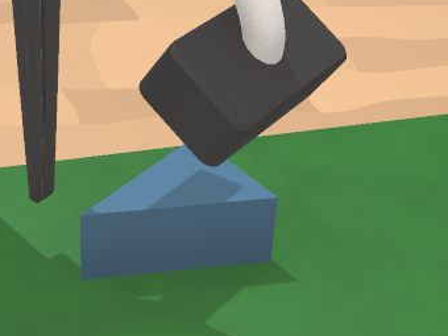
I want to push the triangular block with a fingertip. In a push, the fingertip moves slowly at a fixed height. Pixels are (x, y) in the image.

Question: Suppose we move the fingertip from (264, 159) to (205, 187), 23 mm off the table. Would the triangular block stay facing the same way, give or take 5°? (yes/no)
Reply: yes
